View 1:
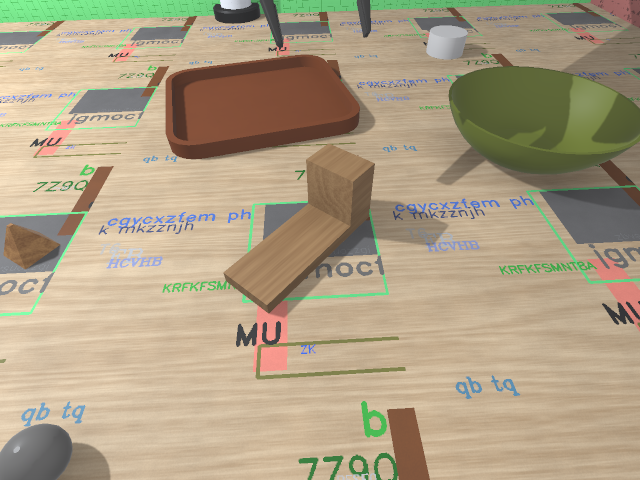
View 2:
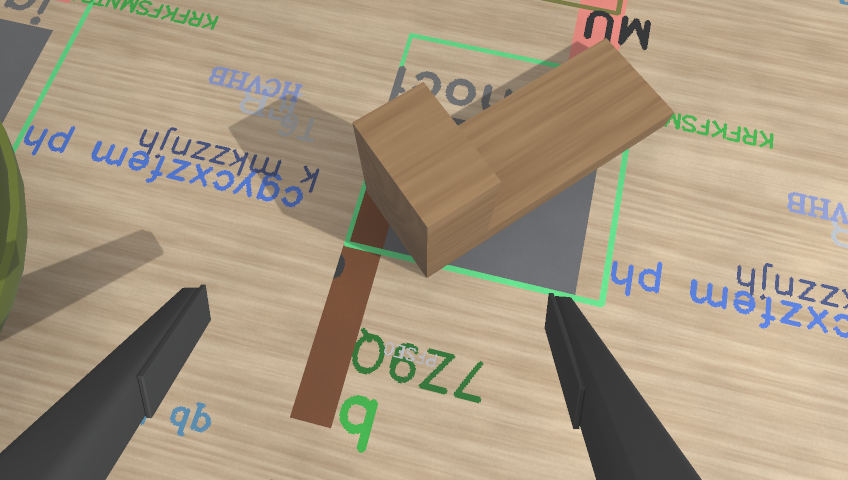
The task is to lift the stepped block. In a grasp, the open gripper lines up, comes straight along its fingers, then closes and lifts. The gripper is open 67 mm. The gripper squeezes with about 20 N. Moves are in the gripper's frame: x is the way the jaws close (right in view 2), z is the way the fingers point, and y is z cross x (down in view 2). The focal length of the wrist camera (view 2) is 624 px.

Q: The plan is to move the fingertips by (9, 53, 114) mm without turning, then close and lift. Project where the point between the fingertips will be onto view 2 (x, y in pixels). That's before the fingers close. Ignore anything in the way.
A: (427, 272)

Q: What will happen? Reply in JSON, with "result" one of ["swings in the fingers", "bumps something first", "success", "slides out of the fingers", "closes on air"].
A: {"result": "slides out of the fingers"}

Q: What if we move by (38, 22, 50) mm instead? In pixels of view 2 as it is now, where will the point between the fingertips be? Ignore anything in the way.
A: (526, 282)

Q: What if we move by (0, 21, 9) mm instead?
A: (381, 363)

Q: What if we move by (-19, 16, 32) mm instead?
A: (313, 294)

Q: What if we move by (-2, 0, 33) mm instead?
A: (382, 236)

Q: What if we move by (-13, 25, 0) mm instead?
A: (318, 406)

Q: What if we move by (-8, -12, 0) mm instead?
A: (336, 252)

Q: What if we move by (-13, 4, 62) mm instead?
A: (352, 205)
